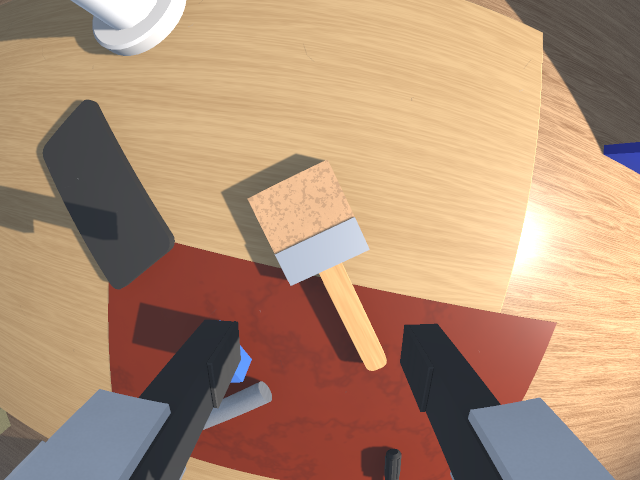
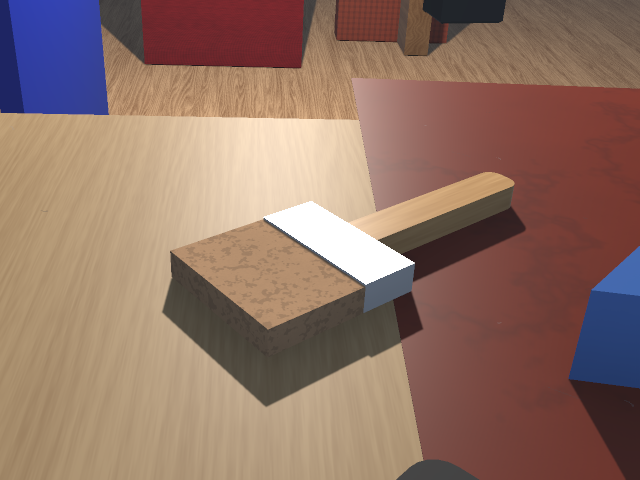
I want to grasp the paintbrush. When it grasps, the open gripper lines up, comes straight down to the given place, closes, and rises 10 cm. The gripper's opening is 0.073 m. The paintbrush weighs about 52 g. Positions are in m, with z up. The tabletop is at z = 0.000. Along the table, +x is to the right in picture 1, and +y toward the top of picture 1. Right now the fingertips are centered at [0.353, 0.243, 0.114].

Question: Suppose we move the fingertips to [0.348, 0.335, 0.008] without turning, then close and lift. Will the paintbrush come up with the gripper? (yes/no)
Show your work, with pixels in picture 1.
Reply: Open fingertips: [264, 153] and [365, 154]
Their height above the table: 0.008 m
Way in: clear.
The fingers overlap it by 0.004 m from their tips.
They only catch its edge, so the first finger pushes it aside.
Answer: no

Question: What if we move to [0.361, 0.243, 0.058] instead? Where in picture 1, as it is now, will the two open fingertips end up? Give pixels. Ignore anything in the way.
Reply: [273, 301] and [394, 302]

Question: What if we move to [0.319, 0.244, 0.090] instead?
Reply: [189, 315] and [326, 322]

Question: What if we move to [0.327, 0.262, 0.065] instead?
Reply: [215, 272] and [340, 276]

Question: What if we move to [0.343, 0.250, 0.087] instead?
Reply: [232, 305] and [372, 309]
